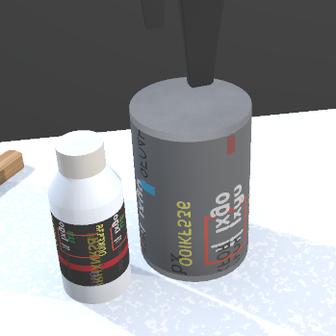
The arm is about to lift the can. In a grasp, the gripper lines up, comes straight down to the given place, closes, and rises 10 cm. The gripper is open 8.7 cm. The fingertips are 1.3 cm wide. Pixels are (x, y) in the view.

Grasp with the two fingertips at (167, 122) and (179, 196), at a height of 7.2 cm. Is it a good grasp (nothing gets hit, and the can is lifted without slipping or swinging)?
Yes.
